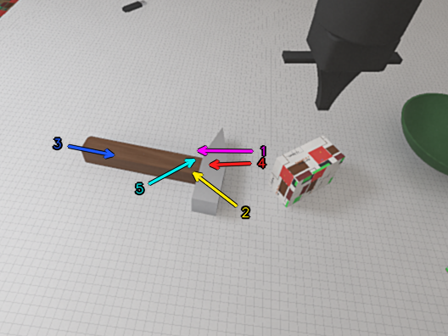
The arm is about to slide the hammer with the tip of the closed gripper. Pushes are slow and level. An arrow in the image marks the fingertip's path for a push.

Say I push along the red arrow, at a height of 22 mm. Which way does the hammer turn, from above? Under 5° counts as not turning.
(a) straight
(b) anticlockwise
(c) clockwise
b
